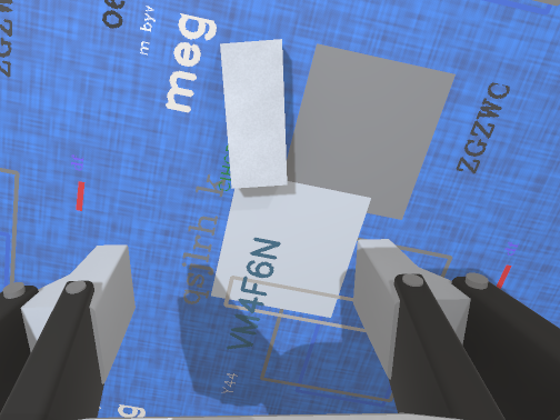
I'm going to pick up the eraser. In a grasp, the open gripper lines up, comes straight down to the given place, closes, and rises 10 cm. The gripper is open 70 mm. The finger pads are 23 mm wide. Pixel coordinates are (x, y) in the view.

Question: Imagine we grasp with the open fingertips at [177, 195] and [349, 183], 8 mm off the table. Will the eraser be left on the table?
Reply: No.
